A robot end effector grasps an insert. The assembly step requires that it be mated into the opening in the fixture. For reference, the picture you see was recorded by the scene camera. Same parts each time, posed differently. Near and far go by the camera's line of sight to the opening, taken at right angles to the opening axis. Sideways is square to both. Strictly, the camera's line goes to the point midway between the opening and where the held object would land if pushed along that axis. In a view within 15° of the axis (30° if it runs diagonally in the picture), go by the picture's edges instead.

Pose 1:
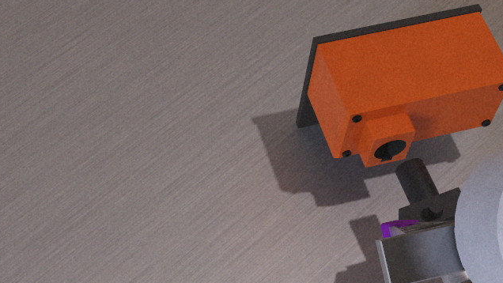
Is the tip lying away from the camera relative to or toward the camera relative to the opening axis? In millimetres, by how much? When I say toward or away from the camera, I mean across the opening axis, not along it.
Away, 2 mm
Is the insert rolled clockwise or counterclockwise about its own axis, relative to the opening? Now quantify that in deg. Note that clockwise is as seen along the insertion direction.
Counterclockwise, 12.9 degrees
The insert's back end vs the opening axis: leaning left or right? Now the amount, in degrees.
Right, 1.0 degrees
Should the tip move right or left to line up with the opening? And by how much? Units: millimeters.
Left, 5 mm
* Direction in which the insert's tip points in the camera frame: [-0.29, -0.82, 0.50]
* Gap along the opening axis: 11 mm

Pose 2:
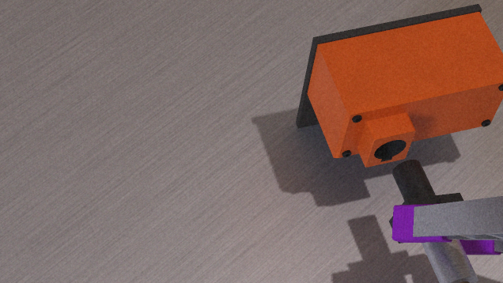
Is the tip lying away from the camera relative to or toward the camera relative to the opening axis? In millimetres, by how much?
Away, 4 mm
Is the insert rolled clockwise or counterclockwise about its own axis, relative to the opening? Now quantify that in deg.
Clockwise, 13.6 degrees
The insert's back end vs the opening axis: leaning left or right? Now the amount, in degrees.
Right, 0.5 degrees
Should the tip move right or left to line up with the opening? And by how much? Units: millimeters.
Left, 3 mm
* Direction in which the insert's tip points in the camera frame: [-0.26, -0.80, 0.55]
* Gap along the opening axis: 11 mm

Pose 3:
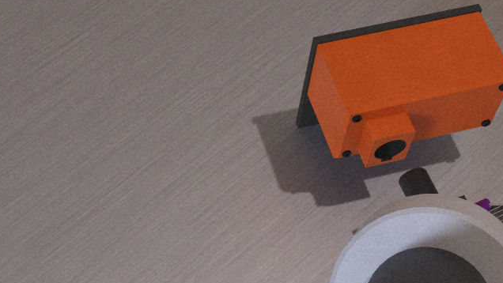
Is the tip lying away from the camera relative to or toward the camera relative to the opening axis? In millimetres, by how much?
Away, 3 mm
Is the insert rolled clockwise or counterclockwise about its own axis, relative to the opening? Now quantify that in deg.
Counterclockwise, 8.5 degrees
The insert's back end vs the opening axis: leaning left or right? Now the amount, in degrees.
Right, 3.0 degrees
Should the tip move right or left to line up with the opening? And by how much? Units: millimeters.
Left, 4 mm
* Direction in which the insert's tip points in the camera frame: [-0.30, -0.78, 0.55]
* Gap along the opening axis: 17 mm

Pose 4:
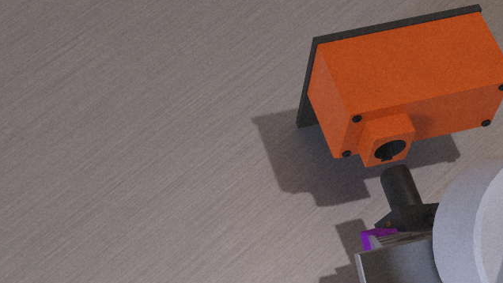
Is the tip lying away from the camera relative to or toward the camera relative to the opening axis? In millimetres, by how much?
0 mm
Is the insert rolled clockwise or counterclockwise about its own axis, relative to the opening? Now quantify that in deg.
Clockwise, 21.0 degrees
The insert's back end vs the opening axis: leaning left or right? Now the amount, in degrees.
Left, 2.4 degrees
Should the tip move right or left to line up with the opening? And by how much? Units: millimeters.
Right, 3 mm
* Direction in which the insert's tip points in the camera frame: [-0.25, -0.86, 0.44]
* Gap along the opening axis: 11 mm

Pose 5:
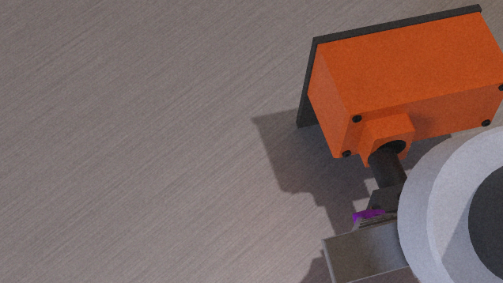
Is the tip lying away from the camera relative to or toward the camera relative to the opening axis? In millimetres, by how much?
Away, 1 mm
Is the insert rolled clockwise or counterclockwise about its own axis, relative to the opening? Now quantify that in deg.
0.0 degrees
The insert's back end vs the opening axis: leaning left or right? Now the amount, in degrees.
0.0 degrees
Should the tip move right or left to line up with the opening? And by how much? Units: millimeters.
Right, 5 mm
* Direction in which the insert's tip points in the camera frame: [-0.25, -0.80, 0.54]
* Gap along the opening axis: 0 mm

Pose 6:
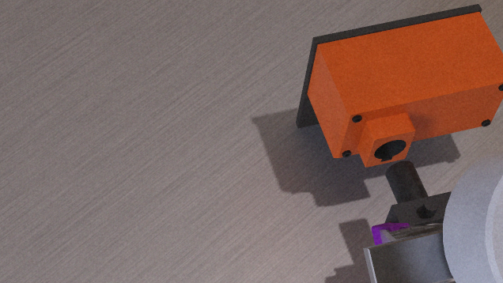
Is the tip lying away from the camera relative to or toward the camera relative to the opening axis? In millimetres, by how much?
0 mm
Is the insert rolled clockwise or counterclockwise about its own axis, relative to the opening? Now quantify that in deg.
0.0 degrees
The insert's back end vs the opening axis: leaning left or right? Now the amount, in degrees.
0.0 degrees
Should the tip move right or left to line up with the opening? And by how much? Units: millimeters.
0 mm
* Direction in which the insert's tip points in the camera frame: [-0.25, -0.80, 0.54]
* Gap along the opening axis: 12 mm

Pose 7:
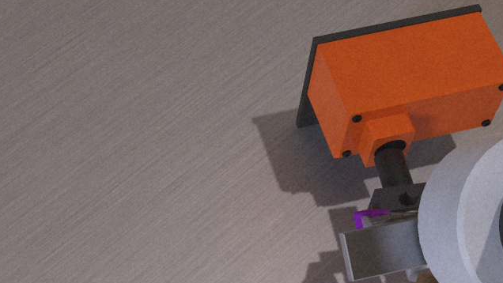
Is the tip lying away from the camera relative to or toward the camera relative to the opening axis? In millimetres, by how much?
Toward, 1 mm
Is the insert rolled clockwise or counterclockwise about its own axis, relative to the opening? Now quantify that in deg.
0.0 degrees
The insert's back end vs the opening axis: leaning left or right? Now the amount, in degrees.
Left, 5.5 degrees
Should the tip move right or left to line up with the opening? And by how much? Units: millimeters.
Right, 2 mm
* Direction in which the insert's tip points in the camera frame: [-0.15, -0.82, 0.55]
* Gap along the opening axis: 3 mm
